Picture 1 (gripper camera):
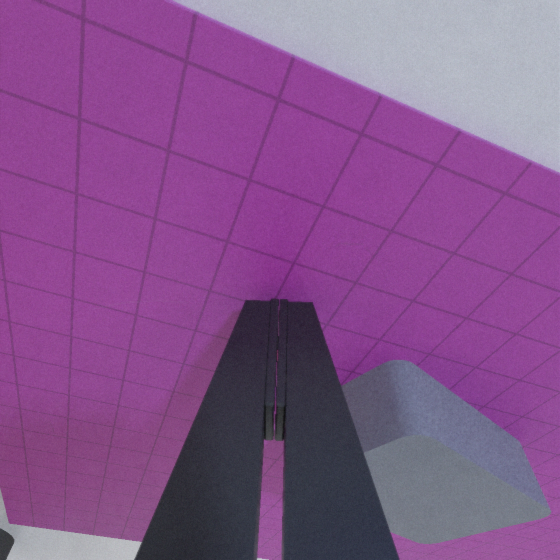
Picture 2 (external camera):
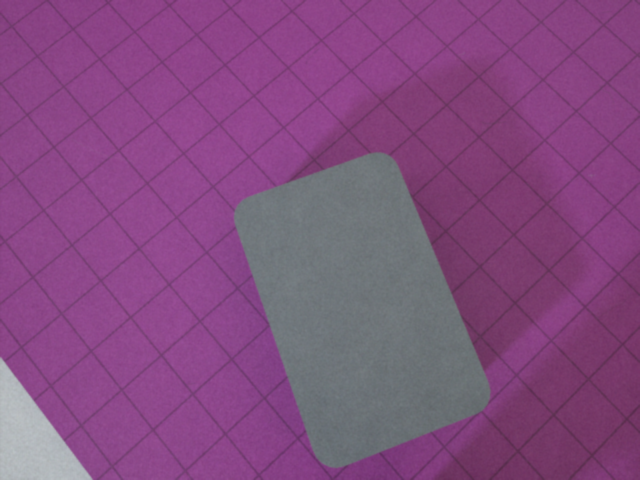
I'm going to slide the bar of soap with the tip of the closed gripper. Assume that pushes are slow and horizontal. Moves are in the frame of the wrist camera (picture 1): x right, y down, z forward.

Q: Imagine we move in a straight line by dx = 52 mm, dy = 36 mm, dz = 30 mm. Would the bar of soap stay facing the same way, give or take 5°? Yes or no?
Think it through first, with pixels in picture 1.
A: The push goes from (278, 317) to (421, 408).
In picture 1, it goes mostly right.
The center of mass is at (414, 465). Projected to the push's height, it's at (409, 443).
The push's line passes above the center of mass.
Pushing right, above the center of mass, turns it clockwise.
Answer: No
